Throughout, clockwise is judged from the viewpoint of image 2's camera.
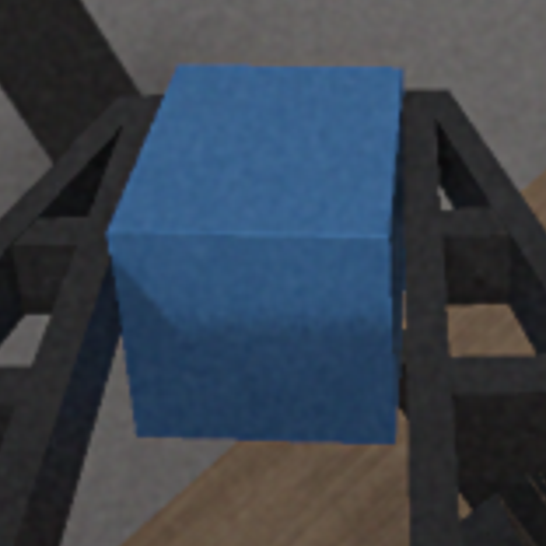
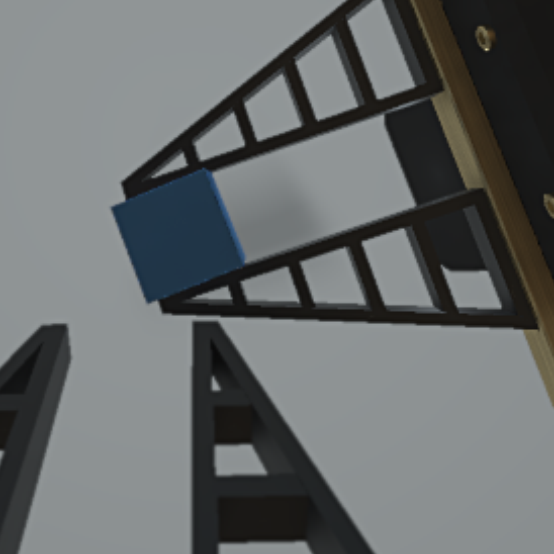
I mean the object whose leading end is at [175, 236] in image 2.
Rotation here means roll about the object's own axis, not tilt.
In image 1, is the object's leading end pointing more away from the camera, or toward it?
Away

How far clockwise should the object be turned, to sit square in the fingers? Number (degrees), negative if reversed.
3
